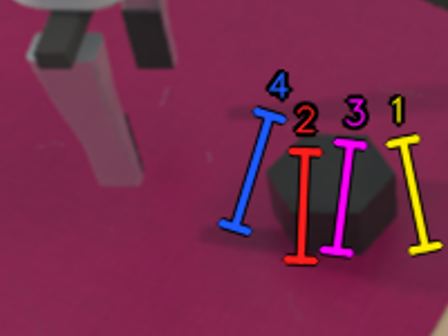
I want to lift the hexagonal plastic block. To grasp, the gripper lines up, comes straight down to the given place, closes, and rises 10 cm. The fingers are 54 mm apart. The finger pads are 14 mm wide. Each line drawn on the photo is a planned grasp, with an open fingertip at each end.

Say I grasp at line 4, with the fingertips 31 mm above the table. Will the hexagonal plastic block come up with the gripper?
No
